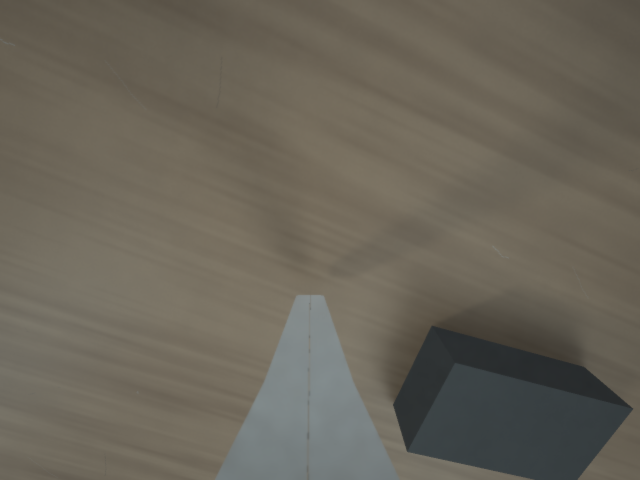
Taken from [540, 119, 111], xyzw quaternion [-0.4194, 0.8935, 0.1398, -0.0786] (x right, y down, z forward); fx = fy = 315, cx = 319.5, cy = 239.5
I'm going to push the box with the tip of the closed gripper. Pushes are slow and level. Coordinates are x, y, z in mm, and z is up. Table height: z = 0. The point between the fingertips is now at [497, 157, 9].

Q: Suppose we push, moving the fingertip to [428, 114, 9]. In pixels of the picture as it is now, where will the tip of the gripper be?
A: [503, 356]

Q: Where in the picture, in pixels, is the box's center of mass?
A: [501, 406]

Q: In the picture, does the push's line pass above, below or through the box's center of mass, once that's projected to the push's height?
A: Above it

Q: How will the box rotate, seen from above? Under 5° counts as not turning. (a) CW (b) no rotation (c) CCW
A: a
